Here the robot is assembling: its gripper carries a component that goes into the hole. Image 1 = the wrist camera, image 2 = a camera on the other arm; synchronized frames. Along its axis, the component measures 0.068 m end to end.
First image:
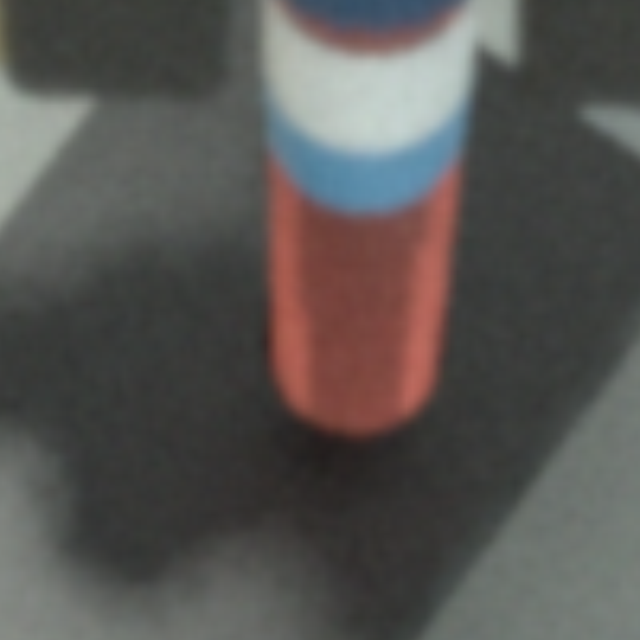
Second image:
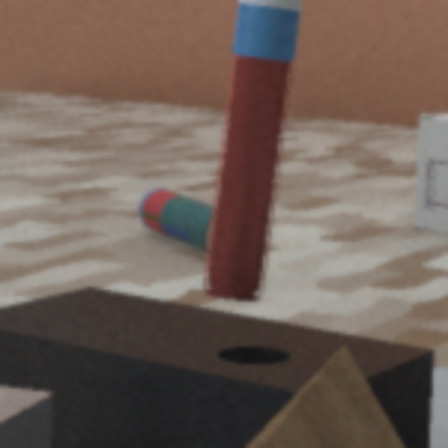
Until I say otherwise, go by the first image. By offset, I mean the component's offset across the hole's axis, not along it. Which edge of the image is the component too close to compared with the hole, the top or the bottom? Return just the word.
bottom
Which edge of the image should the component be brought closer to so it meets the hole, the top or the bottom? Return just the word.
top
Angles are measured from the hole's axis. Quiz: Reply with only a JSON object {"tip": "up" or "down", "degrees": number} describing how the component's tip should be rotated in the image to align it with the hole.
{"tip": "up", "degrees": 5}
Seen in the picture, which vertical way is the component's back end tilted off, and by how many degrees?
Up, 5°
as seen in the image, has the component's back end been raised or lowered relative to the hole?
it's been raised.
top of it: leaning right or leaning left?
left
